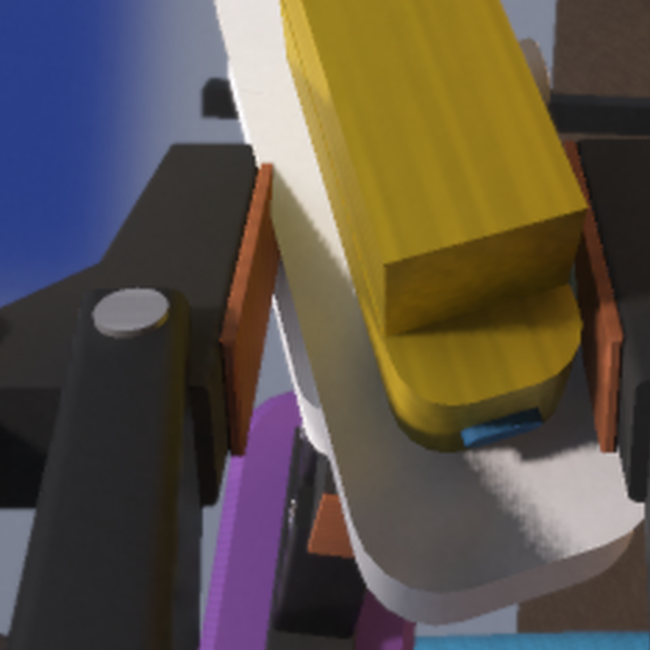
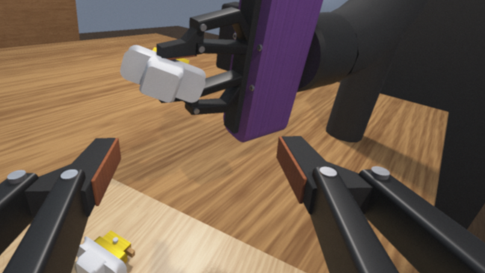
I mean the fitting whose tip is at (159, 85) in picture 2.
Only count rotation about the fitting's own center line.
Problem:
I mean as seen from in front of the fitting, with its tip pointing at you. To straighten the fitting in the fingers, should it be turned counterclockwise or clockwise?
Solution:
counterclockwise

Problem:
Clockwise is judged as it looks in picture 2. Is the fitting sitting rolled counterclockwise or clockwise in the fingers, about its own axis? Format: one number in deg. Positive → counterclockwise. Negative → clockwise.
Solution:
-17

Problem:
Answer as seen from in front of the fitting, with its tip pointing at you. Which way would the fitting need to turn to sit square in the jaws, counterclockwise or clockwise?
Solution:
counterclockwise

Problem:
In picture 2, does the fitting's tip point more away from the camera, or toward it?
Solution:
toward
